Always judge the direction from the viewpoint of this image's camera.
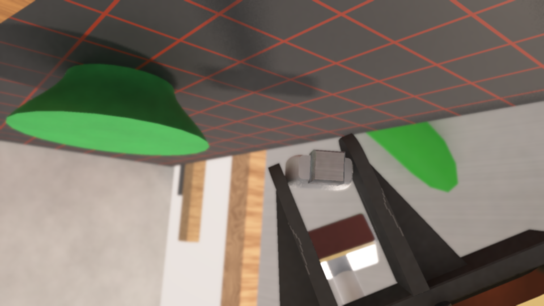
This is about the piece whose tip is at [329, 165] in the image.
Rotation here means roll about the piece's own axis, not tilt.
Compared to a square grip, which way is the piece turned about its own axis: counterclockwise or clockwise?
clockwise
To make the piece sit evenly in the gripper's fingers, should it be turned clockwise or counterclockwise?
counterclockwise
